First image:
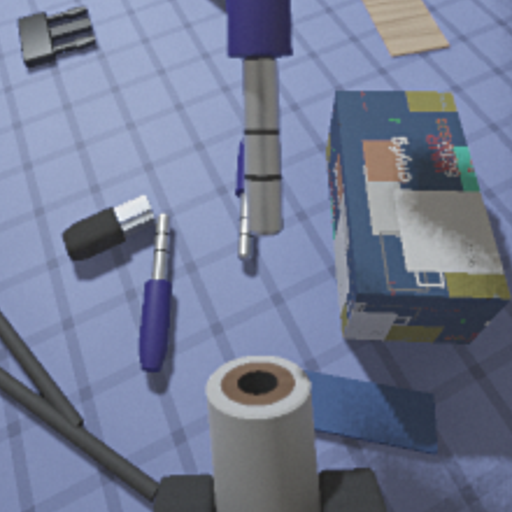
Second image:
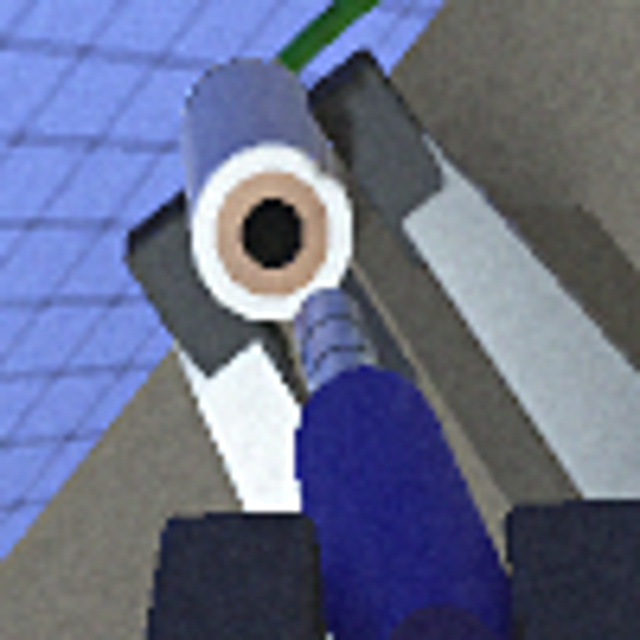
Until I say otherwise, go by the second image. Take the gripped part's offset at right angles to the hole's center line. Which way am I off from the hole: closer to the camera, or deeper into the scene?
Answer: Closer to the camera.

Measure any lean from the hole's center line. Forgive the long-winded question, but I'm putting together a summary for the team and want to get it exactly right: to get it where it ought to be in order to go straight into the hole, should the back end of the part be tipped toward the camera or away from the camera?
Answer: Away

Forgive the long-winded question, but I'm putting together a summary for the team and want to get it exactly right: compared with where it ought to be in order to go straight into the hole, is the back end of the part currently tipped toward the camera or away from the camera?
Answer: Toward

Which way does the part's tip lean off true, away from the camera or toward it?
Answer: Away

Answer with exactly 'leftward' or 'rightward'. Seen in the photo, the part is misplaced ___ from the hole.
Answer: rightward

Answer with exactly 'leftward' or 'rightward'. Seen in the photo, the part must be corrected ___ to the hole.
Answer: leftward

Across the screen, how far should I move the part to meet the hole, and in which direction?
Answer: 3.1 mm to the left
